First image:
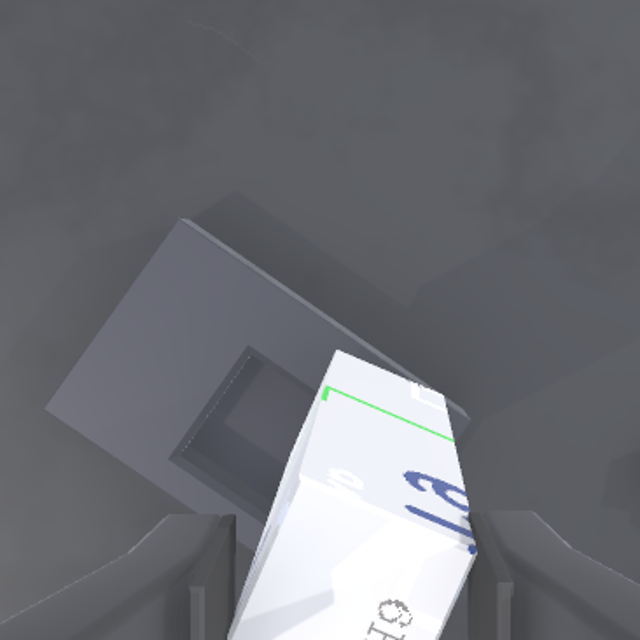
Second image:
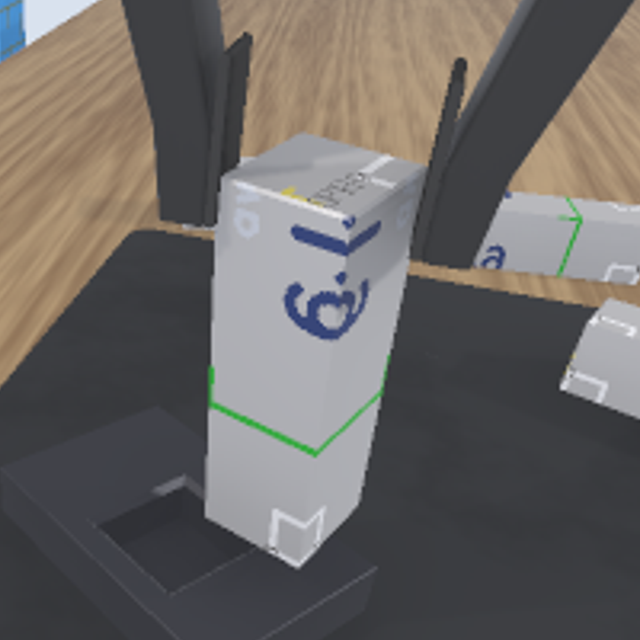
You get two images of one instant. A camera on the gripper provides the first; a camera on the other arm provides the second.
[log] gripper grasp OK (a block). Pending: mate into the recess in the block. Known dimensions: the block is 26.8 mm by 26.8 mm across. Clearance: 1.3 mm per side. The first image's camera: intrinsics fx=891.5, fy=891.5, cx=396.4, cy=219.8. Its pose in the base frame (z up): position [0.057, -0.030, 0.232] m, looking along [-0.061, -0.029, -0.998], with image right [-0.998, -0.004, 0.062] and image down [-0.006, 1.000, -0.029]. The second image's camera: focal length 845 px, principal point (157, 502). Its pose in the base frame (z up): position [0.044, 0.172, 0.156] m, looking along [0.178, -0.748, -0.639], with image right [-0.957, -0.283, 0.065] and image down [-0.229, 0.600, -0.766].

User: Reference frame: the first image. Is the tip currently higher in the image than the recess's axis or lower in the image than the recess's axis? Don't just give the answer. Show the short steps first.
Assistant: Tip at (367, 424), recess at (264, 440)
Gap along the axis ≈ 8.9 mm
Pushed straight in, it lands at (365, 416)
Its miss has a component of 22.4 px up in the image
Scale that way ≈ 4.2 px/mm
Offset = 22.4 / 4.2 = 5.3 mm
Answer: Higher

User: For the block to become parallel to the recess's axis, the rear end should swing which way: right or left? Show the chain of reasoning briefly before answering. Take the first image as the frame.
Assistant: Tip at (367, 424)
50 mm back along its center line: (359, 506)
If it were straight, that would be at (375, 481)
The difference has a component of 16.0 px left
At about 5.72 px/mm, that's 16.0 / 5.72 = 2.8 mm
Its rear end leans asin(2.8 / 50) = 3° that way, so its tip points right
Answer: Right

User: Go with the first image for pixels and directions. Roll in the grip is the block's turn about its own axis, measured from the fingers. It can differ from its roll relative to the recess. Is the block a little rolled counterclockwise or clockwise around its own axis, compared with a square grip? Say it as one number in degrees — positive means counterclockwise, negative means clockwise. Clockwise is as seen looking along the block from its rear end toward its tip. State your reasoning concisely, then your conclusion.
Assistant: Across its tip, its midline runs from (316, 402) to (417, 445)
Square in the fingers, that would run from (311, 423) to (422, 424)
So it's rolled about 23° clockwise
Answer: -23

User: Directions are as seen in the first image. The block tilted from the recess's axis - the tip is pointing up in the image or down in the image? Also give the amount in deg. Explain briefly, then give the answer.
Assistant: Tip at (367, 424)
50 mm back along its center line: (359, 506)
If it were straight, that would be at (375, 481)
The difference has a component of 25.6 px down in the image
At about 5.77 px/mm, that's 25.6 / 5.77 = 4.4 mm
Its rear end leans asin(4.4 / 50) = 5° that way, so its tip points up in the image
Answer: Up, 5°

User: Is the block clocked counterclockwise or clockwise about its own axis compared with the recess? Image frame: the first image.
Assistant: Counterclockwise

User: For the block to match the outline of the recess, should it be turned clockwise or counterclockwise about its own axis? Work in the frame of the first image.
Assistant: Clockwise
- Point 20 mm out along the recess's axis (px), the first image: (257, 460)
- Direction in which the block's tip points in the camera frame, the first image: [-0.01, -0.06, 1.00]
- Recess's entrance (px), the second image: (178, 530)
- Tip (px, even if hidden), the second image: (281, 512)
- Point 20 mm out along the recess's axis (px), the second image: (185, 467)
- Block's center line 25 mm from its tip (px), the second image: (291, 433)
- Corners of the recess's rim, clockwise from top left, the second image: (96, 520), (184, 480), (260, 540), (170, 588)
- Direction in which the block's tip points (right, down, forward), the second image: [0.01, 0.72, 0.69]
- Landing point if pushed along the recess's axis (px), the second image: (276, 539)

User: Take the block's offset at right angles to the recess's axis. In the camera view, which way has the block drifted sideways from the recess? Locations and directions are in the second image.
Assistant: To the right

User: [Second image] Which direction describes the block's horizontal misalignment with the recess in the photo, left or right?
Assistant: Right

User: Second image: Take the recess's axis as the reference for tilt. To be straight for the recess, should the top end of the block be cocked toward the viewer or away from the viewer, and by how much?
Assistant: Away from the viewer, 5°

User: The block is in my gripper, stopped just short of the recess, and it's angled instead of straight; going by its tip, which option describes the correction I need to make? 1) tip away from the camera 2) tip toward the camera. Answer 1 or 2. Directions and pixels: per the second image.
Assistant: 2
